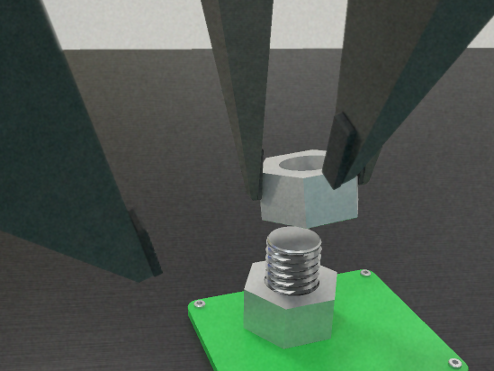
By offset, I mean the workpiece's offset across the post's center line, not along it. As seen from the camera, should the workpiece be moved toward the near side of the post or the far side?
near
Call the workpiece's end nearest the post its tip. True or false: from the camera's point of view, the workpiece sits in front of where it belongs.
False
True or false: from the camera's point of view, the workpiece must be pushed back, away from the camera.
False
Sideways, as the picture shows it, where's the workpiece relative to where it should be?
Too far right
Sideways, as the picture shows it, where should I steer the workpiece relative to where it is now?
Further left
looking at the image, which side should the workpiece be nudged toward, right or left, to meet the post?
left
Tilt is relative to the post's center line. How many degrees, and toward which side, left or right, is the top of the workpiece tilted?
7 degrees, left
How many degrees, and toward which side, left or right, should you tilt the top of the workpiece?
7 degrees, right
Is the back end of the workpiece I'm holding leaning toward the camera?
No.
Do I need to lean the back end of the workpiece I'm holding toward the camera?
Yes.
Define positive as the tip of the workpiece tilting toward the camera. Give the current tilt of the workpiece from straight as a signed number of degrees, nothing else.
7
